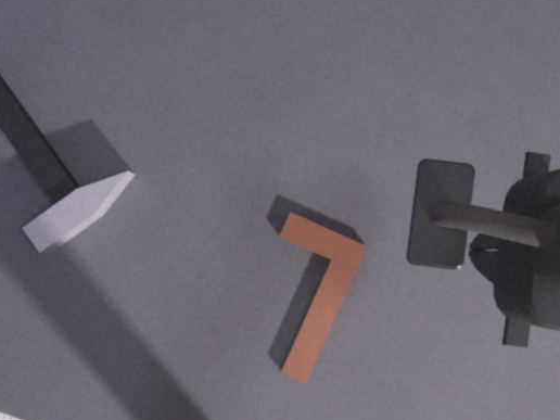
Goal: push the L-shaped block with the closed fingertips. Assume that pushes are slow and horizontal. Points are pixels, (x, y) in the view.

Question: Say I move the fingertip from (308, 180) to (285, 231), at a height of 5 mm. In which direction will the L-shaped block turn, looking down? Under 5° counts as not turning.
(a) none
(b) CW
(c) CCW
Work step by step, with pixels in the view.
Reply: In the view, it goes mostly down.
The center of mass is at (320, 288).
The push's line passes left of the center of mass.
Pushing down, left of the center of mass, turns it counterclockwise.
Answer: c
